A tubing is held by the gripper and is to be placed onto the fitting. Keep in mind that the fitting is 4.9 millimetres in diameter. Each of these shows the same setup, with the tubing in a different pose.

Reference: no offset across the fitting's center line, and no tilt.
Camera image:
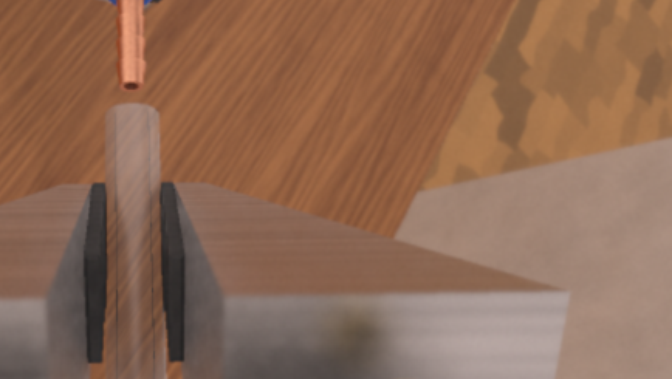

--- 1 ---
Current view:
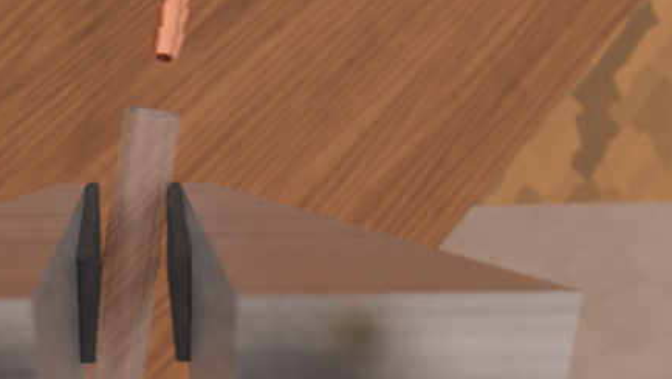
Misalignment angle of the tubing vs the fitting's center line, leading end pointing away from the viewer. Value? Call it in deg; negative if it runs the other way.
-15
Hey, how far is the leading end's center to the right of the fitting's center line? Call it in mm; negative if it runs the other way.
-0.2
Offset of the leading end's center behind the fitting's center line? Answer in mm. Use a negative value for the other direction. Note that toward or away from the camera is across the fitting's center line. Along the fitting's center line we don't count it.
3.5
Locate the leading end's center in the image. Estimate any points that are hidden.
[152, 112]

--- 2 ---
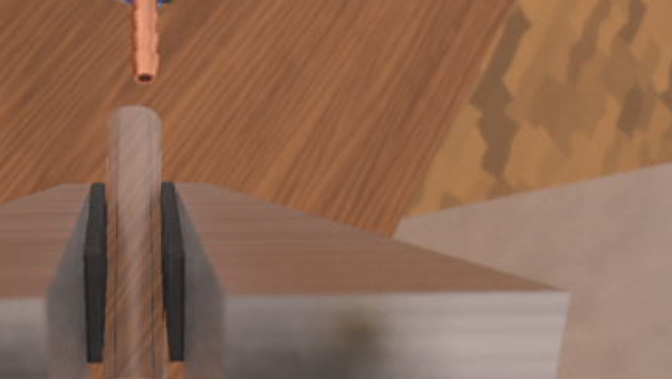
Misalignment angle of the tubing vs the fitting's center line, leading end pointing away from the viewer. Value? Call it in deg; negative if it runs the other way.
8
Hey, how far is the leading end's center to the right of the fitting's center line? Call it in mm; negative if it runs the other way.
-1.9
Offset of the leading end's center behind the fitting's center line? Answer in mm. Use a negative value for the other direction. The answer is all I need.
-2.4
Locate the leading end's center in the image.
[133, 119]

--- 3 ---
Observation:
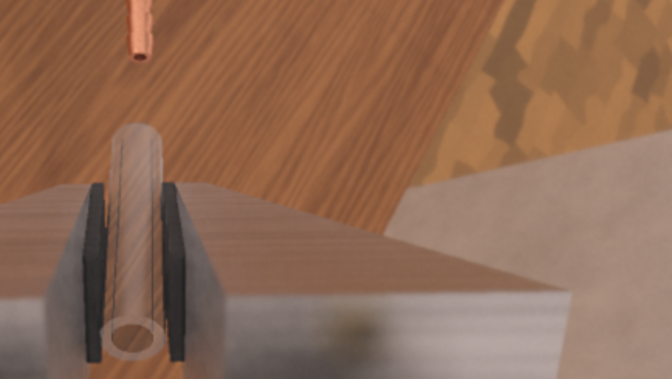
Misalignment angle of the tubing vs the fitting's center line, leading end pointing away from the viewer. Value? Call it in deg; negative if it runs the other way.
32
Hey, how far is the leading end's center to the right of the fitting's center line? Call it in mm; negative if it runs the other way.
-0.8
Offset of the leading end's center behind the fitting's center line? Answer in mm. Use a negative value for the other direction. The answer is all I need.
-0.7
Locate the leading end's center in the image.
[137, 142]

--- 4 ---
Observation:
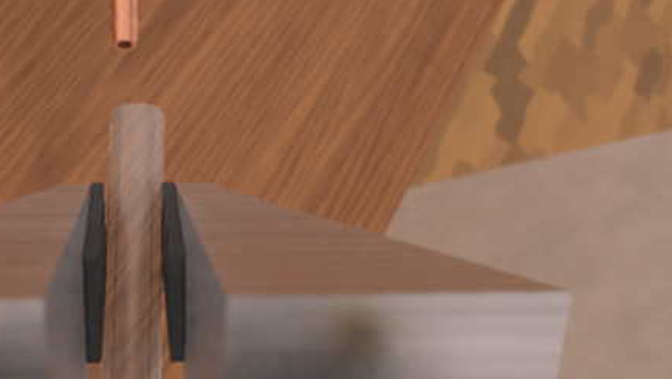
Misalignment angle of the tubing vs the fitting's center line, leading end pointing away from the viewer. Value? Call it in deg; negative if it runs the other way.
0
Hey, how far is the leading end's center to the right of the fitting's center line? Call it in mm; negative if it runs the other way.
1.8
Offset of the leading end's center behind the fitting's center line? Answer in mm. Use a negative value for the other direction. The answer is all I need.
-1.1
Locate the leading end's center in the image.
[137, 113]

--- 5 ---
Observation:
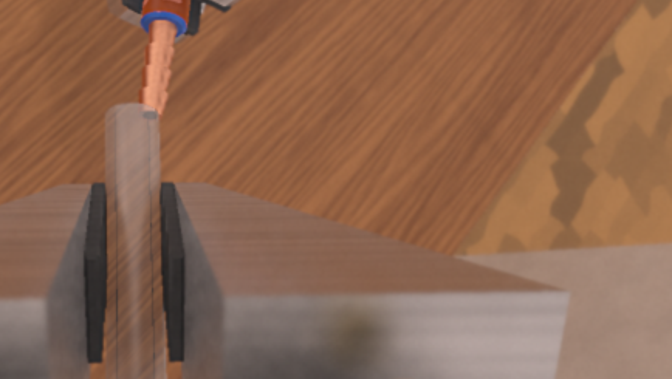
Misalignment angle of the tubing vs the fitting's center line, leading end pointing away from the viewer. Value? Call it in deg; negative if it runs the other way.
-1
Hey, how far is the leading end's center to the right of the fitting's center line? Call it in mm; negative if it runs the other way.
-2.9
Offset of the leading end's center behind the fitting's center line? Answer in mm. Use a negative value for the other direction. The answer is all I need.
-1.4
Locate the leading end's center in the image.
[131, 113]

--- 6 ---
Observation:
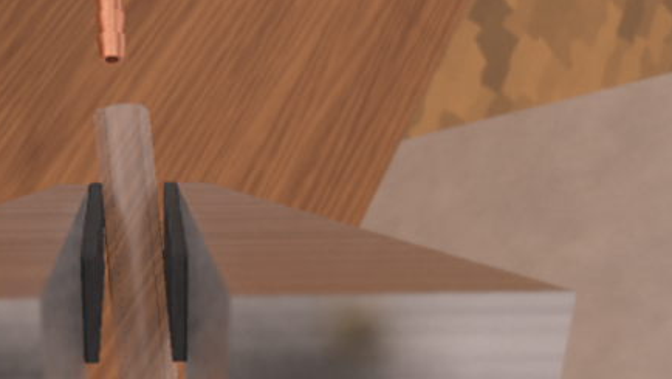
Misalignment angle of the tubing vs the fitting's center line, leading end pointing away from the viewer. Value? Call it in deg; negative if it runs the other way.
-4
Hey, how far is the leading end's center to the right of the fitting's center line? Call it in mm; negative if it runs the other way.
1.0
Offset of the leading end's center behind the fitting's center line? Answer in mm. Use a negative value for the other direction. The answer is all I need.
-4.1
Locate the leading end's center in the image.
[121, 111]

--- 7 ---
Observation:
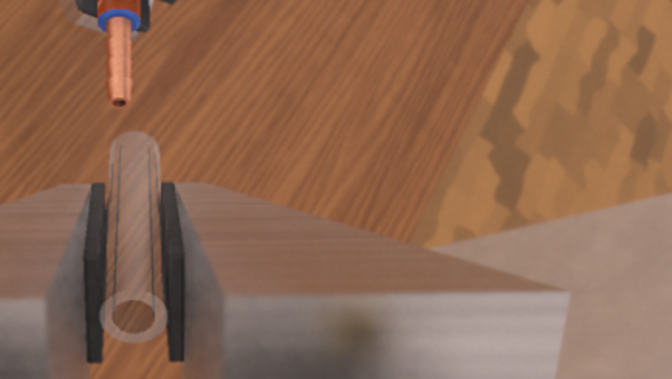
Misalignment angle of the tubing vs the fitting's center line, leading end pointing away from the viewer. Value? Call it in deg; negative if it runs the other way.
35
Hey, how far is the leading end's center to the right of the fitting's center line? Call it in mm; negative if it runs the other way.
2.5
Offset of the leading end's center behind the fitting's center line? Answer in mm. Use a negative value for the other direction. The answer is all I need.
1.9
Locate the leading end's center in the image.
[134, 152]
